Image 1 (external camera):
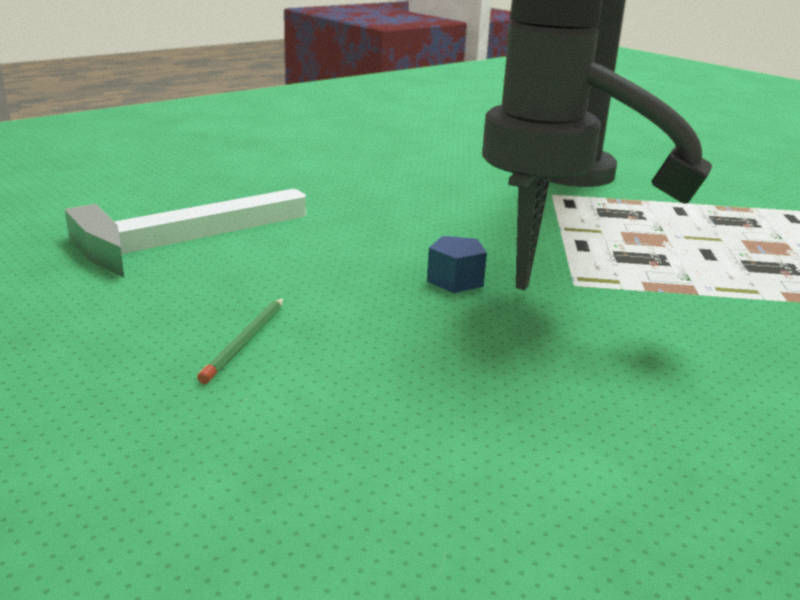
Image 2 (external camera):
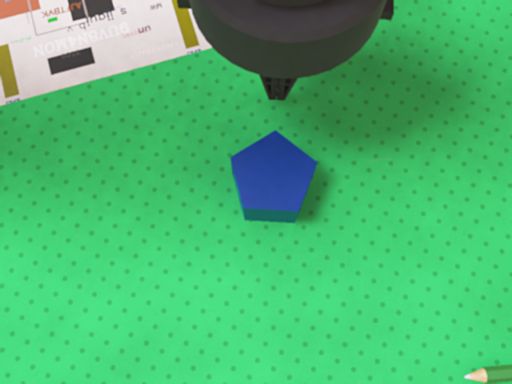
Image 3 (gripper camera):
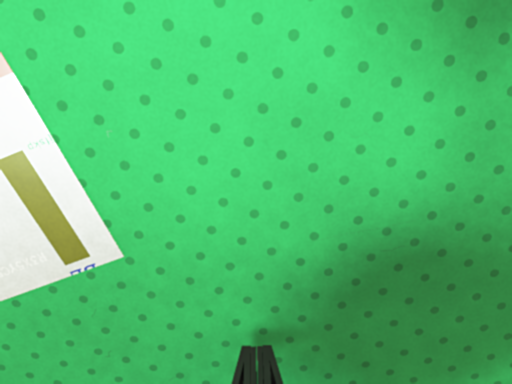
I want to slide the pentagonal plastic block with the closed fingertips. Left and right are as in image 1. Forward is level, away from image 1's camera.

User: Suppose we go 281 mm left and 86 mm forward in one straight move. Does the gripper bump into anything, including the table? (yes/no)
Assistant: yes
